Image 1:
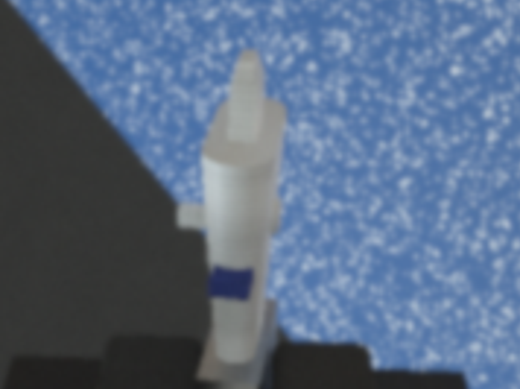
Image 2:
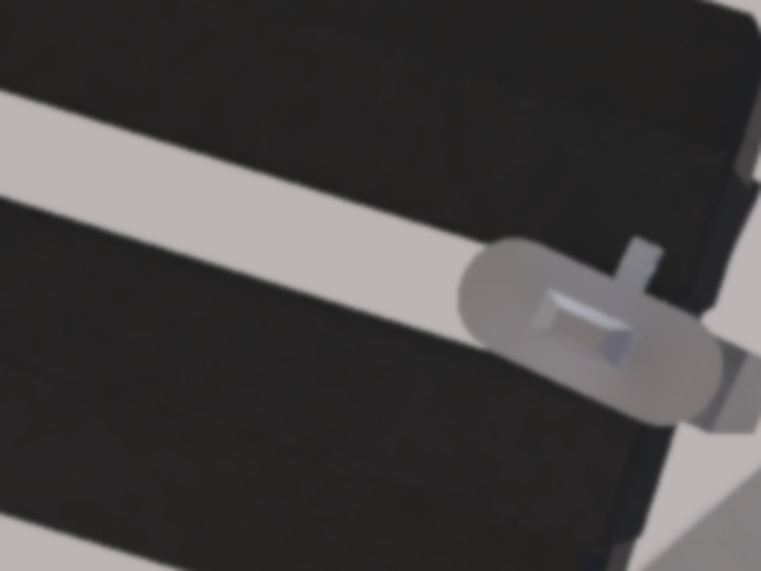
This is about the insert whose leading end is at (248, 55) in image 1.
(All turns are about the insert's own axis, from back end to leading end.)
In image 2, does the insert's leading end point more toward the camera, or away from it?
Toward

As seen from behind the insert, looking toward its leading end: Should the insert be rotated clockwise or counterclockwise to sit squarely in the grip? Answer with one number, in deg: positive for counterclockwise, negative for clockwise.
-7
